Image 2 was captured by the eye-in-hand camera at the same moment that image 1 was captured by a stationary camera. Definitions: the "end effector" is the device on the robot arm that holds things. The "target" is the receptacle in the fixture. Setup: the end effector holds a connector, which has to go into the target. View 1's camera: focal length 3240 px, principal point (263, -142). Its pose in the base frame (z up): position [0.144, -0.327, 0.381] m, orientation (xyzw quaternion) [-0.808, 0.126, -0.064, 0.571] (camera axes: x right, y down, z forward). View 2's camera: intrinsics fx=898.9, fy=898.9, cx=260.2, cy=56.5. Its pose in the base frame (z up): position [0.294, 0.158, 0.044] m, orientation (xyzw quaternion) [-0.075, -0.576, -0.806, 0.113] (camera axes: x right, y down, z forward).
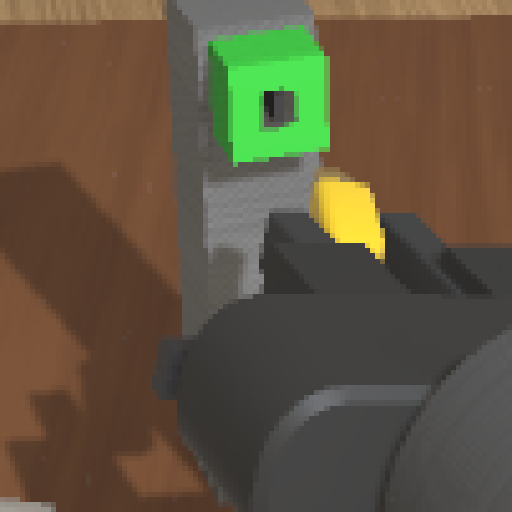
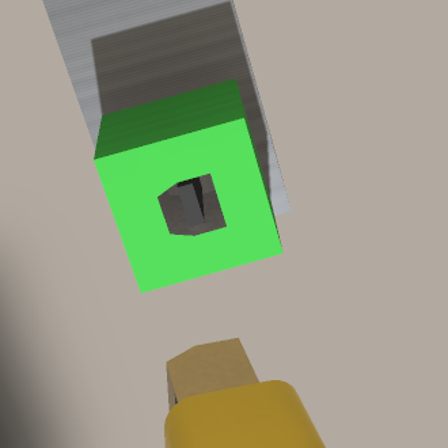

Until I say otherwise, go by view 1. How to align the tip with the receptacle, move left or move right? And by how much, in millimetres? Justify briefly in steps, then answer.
Tip at (330, 187), receptacle at (279, 109)
Gap along the axis ≈ 37.9 mm
Pushed straight in, it lands at (276, 113)
Its miss has a component of 2.8 px left
Scale that way ≈ 4.62 px/mm
Offset = 2.8 / 4.62 = 0.6 mm
So: 0.6 mm right
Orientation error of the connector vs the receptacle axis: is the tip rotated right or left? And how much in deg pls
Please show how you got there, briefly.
Tip at (330, 187)
20 mm back along its center line: (341, 233)
If it were straight, that would be at (360, 229)
The difference has a component of 18.6 px left
At about 4.98 px/mm, that's 18.6 / 4.98 = 3.7 mm
Its tail end leans asin(3.7 / 20) = 11° that way, so its tip points right
So: 11° right
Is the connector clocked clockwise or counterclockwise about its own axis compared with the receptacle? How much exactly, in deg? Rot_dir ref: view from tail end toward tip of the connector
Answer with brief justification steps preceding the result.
Across its tip, its midline runs from (312, 185) to (347, 190)
Matched to the receptacle, that would run from (311, 189) to (348, 186)
So it's rolled about 13° clockwise
So: 13° clockwise
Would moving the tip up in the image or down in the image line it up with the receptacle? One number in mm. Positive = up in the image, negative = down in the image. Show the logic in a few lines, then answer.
Tip at (330, 187), receptacle at (279, 109)
Gap along the axis ≈ 37.9 mm
Pushed straight in, it lands at (276, 113)
Its miss has a component of 4.3 px down in the image
Scale that way ≈ 4.39 px/mm
Offset = 4.3 / 4.39 = 1.0 mm
So: 1.0
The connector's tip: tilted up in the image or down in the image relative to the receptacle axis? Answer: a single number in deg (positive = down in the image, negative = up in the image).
-1
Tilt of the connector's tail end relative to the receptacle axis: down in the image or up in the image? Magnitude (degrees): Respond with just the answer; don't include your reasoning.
1° down
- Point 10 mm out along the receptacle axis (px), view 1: (292, 127)
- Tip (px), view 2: (203, 378)
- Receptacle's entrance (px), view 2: (191, 208)
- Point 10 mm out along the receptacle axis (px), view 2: (192, 244)
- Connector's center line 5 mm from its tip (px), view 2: (215, 409)
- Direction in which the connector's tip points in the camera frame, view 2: [-0.27, -0.24, 0.93]
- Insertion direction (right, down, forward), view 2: [-0.10, -0.31, 0.95]
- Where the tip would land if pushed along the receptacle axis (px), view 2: (193, 200)
